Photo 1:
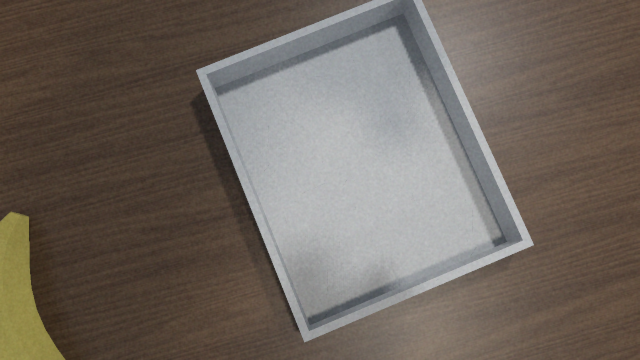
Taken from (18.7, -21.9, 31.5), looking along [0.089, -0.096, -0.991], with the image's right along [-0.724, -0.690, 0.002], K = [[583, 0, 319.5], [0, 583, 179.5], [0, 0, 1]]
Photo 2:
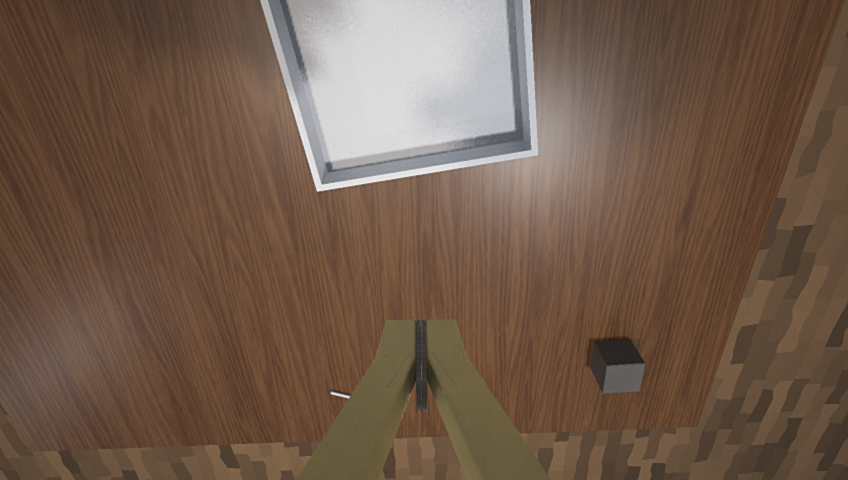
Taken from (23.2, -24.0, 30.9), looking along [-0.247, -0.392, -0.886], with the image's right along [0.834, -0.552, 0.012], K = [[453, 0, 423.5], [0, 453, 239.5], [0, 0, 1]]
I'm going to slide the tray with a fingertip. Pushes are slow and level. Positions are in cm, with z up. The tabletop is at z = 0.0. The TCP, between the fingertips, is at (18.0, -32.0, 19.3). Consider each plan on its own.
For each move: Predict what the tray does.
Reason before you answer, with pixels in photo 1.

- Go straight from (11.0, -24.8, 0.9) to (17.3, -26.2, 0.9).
Center of mass: (359, 162)
Path: (467, 319) to (395, 215)
The line of the push goes through the center of mass.
That leaves almost no lever to turn it.
Answer: It slides along with almost no turn.

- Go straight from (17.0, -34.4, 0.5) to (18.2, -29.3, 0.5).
Center of mass: (359, 162)
Path: (501, 110) to (421, 163)
Looking along the push, its line passes 1.9 cm left of the center of mass.
Pushing on the left turns it clockwise.
Answer: It slides, and turns clockwise by about 10° (seen from above).

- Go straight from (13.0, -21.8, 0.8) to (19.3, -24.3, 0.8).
Center of mass: (359, 162)
Path: (398, 334) to (342, 215)
Looking along the push, its line passes 2.0 cm left of the center of mass.
Pushing on the left turns it clockwise.
Answer: It slides, and turns clockwise by about 15° (seen from above).

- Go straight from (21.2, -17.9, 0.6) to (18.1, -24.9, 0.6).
Center of mass: (359, 162)
Path: (233, 279) to (367, 224)
Looking along the push, its line passes 3.2 cm right of the center of mass.
Pushing on the right turns it counterclockwise.
Answer: It slides, and turns counterclockwise by about 15° (seen from above).

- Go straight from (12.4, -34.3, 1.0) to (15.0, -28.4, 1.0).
Center of mass: (359, 162)
Path: (568, 168) to (456, 214)
Looking along the push, its line passes 4.5 cm left of the center of mass.
Pushing on the left turns it clockwise.
Answer: It slides, and turns clockwise by about 15° (seen from above).

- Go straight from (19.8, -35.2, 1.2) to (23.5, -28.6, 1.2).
Center of mass: (359, 162)
Path: (475, 62) to (341, 102)
Looking along the push, its line passes 3.3 cm right of the center of mass.
Pushing on the right turns it counterclockwise.
Answer: It slides, and turns counterclockwise by about 20° (seen from above).

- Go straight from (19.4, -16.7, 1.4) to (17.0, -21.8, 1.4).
Center of mass: (359, 162)
Path: (239, 322) to (341, 281)
Looking along the push, its line passes 5.4 cm right of the center of mass.
Pushing on the right turns it counterclockwise.
Answer: It slides, and turns counterclockwise by about 15° (seen from above).
